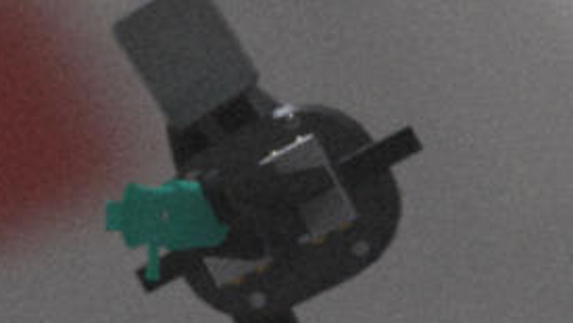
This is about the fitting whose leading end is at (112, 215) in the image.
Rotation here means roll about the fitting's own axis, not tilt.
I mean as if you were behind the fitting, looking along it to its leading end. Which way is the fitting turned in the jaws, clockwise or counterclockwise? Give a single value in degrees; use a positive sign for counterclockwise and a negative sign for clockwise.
+29

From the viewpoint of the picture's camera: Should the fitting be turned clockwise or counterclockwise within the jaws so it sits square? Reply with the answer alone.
Counterclockwise
